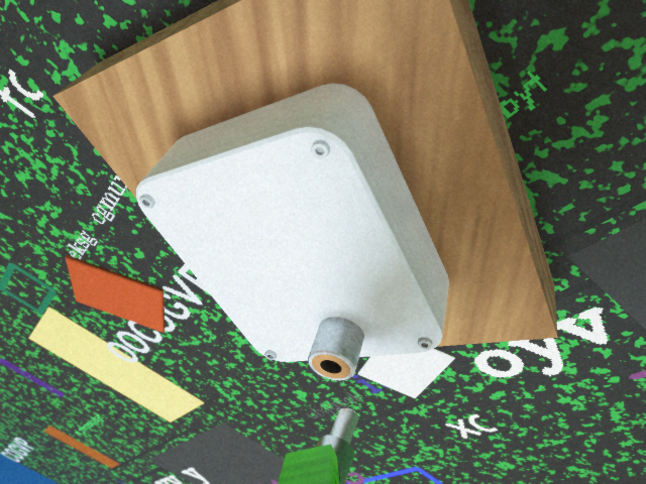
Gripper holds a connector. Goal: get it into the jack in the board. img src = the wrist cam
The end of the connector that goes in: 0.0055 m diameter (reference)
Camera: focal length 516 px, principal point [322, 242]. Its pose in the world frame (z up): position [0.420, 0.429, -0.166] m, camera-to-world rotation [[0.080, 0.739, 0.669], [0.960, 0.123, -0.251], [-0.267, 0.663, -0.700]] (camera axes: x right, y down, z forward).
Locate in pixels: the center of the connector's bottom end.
[349, 413]
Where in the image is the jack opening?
[330, 366]
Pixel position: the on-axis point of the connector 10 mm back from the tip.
[337, 444]
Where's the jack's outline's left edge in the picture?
[320, 363]
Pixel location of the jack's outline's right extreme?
[341, 370]
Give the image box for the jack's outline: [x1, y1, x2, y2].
[320, 359, 341, 373]
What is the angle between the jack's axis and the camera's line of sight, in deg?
58°
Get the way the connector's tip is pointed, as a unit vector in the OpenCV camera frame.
[0.34, -0.53, 0.78]
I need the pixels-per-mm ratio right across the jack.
3.7
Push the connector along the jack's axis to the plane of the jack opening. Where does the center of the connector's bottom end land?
[357, 382]
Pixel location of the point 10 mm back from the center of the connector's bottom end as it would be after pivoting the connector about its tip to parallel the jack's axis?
[340, 448]
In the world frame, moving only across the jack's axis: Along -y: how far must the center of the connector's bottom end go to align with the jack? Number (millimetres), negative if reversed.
+7.3
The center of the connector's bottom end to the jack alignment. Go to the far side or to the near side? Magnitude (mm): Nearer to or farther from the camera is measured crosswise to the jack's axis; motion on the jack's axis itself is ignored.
Near side, 3.5 mm
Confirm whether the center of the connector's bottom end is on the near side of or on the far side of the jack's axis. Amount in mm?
Far side, 3.5 mm
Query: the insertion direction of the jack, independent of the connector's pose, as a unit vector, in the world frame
[0.00, 0.00, -1.00]
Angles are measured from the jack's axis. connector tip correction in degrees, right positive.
-5
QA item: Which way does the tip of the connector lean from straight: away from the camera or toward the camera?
The tip leans 8° away from the camera.
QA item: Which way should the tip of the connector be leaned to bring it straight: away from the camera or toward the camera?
The tip should be leaned 8° toward the camera.
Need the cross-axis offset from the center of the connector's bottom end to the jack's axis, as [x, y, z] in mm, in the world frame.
[-5.1, -7.3, 0.0]
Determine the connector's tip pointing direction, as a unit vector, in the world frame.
[0.15, 0.07, -0.99]
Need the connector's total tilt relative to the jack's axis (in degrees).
10°
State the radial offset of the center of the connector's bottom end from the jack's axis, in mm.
8.9 mm
